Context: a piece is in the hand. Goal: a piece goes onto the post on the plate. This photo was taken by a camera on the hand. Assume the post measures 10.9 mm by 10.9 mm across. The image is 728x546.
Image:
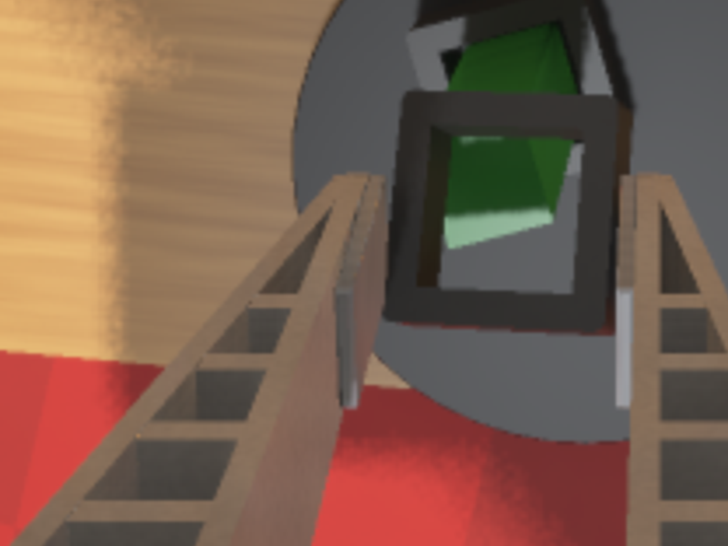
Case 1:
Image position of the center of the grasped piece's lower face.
(519, 216)

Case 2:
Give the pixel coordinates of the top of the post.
(485, 184)

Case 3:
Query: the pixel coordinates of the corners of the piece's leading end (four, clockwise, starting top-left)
(424, 102), (634, 107), (620, 337), (402, 326)

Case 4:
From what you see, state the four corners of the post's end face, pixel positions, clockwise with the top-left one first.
(418, 147), (522, 119), (553, 222), (449, 249)

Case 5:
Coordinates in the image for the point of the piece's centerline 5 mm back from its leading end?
(506, 209)

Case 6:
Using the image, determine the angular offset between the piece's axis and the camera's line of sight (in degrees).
16°

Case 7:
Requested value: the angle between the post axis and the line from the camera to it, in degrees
21°

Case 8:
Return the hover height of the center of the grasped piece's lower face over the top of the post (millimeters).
9.3 mm

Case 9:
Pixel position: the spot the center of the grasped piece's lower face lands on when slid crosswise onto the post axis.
(473, 219)

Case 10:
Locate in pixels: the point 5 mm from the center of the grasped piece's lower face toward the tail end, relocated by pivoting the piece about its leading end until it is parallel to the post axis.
(513, 236)

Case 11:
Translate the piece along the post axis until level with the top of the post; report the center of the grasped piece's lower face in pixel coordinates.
(530, 181)

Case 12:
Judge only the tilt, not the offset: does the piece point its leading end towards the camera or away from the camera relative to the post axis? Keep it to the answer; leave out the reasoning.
Away

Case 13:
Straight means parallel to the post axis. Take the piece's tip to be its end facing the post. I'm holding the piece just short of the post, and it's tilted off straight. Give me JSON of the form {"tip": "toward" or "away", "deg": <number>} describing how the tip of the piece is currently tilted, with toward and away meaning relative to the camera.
{"tip": "away", "deg": 23}

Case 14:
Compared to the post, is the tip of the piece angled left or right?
Right.

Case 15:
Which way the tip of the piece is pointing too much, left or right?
It points too much to the right.

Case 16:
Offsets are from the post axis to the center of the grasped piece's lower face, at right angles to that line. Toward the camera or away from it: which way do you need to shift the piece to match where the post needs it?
Away

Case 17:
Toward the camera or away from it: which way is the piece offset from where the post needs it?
Toward

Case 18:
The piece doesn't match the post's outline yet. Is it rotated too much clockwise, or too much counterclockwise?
It's rotated too much clockwise.

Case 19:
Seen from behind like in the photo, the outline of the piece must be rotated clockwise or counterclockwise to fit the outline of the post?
counterclockwise
